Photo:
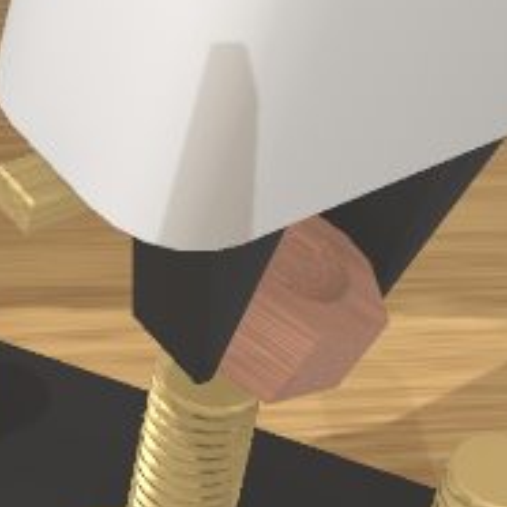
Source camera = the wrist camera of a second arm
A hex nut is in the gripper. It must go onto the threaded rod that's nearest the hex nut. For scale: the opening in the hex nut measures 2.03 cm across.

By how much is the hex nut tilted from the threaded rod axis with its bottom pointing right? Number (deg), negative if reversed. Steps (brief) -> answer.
Bottom at [246, 327]
10 mm back along its center line: [276, 287]
If it were straight, that would be at [256, 281]
The difference has a component of 20.9 px right
At about 5.98 px/mm, that's 20.9 / 5.98 = 3.5 mm
Its tail end leans asin(3.5 / 10) = 20° that way, so its bottom points left
Final answer: -20
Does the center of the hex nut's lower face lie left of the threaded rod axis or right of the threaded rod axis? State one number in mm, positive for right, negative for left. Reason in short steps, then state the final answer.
Bottom at [246, 327], threaded rod at [209, 372]
Gap along the axis ≈ 10.8 mm
Pushed straight on, it lands at [235, 374]
Its miss has a component of 26.3 px right
Scale that way ≈ 5.76 px/mm
Offset = 26.3 / 5.76 = 4.6 mm
Final answer: 4.6
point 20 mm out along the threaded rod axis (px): [228, 282]
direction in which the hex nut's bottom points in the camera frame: [-0.47, 0.70, 0.54]
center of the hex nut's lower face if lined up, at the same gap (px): [219, 324]
